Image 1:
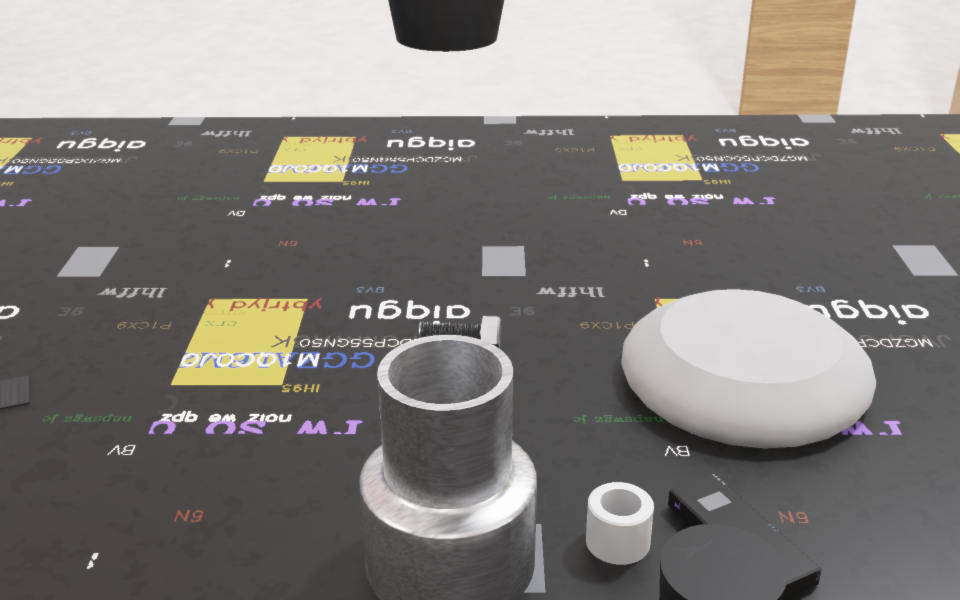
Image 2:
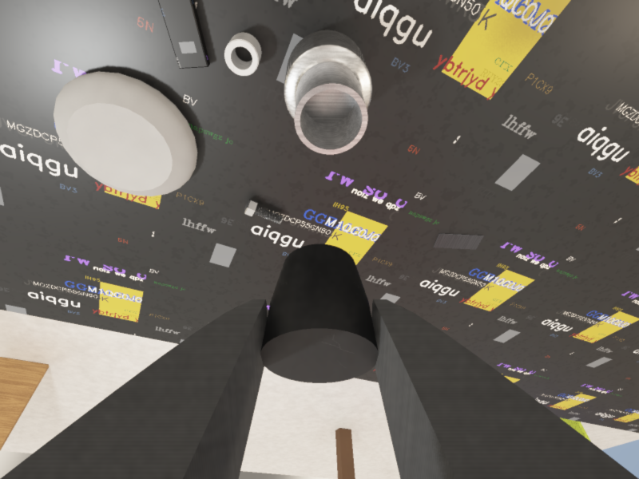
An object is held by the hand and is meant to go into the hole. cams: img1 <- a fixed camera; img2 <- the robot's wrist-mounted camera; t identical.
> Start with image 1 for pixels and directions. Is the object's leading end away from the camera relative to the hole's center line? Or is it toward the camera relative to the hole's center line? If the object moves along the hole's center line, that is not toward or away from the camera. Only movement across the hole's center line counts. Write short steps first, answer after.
Image 1: leading end at (446, 38), hole at (445, 370)
Image 2: leading end at (319, 269), hole at (331, 121)
Let g be the gap along the axis, d the offset away from image 1's camera, and s the offset to the right in image 1
s ≈ 2.4 mm
In image 1 it looks 81.7 mm out along the axis: 0.83 g + 0.55 d = 81.7
In image 2 it looks 47.1 mm out along the axis: 0.41 g + 0.79 d - 0.46 s = 47.1
Solving: g = 88.4 mm, d = 15.1 mm
Answer: away
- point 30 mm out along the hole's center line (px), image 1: (442, 274)
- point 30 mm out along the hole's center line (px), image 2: (334, 151)
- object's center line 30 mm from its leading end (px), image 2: (319, 351)
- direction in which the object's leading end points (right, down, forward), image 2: [0.00, -0.70, 0.71]
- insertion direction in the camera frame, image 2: [-0.02, -0.69, 0.72]
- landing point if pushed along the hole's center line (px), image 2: (315, 144)
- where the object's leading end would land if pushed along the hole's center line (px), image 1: (453, 342)
